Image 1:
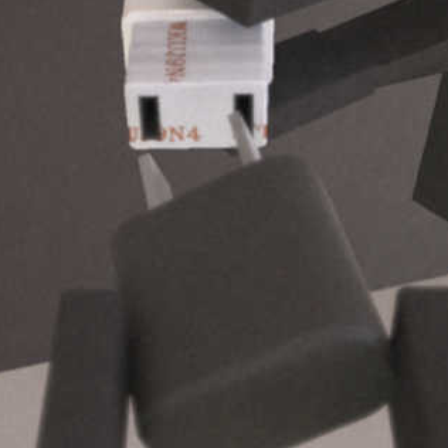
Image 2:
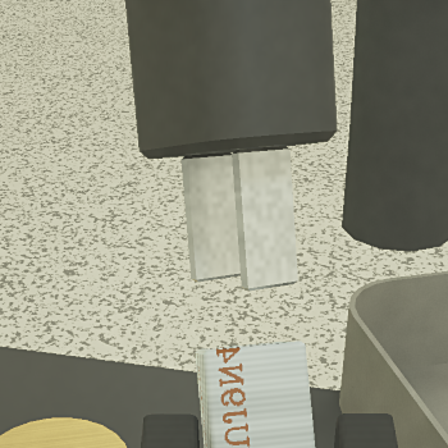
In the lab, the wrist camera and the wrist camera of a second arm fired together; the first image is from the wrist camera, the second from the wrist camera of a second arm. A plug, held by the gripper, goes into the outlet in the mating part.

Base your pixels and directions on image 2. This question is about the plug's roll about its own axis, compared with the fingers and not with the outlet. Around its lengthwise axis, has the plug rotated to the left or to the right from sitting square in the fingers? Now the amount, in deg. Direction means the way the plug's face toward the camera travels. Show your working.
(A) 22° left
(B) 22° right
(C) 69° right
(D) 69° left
Across its tip, its midline runs from (218, 286) to (265, 279)
Square in the fingers, that would run from (215, 285) to (269, 280)
So it's rolled about 22° to the right
Answer: B
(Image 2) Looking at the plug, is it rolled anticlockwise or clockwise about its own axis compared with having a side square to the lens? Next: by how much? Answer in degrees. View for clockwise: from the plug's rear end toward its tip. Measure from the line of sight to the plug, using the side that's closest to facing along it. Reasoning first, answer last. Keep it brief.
Across its tip, its midline runs from (218, 286) to (265, 279)
Square to the camera, that would run from (215, 285) to (269, 280)
So it's rolled about 28° anticlockwise
Answer: Anticlockwise, 28°
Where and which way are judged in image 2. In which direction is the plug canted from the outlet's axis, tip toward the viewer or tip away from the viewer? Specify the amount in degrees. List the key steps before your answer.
If it were straight, the plug would be seen about 93° from end-on
It's seen about 83° from end-on
Its rear end leans 93 - 83 = 10° toward the viewer, so its tip points away from the viewer
Answer: Away, 10°
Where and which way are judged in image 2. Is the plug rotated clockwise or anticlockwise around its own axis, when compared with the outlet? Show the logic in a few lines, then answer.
Across its tip, its midline runs from (218, 286) to (265, 279)
Matched to the outlet, that would run from (215, 285) to (269, 280)
So it's rolled about 22° anticlockwise
Answer: Anticlockwise
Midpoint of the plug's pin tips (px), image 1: (197, 149)
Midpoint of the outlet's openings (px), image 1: (196, 117)
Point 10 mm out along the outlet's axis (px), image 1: (195, 164)
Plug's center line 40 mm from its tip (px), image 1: (266, 392)
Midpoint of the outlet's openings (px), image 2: (245, 345)
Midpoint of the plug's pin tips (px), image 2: (242, 282)
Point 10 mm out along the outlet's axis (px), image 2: (237, 260)
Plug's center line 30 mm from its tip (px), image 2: (222, 11)
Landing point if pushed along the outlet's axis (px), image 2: (248, 345)
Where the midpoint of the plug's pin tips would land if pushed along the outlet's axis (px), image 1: (197, 115)
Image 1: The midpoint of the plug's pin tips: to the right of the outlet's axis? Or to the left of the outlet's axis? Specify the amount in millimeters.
Right, 0.2 mm
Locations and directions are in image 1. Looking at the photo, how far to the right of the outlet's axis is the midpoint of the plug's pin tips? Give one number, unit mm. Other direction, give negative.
+0.2
